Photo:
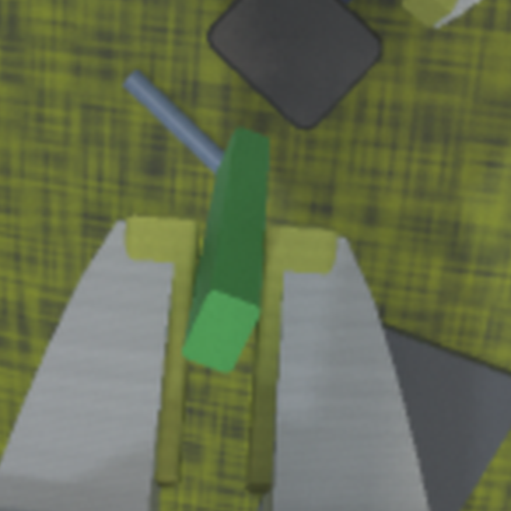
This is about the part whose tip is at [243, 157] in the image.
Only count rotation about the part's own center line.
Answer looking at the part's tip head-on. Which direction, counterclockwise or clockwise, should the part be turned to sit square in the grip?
clockwise

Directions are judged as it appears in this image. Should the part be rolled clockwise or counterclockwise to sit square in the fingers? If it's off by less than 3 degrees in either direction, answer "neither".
counterclockwise
